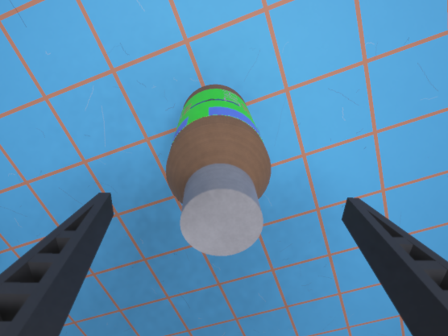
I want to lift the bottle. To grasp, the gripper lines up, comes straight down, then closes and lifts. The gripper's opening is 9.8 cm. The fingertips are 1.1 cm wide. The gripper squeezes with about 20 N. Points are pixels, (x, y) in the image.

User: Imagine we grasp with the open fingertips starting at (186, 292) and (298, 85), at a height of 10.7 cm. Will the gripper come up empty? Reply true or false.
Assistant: false
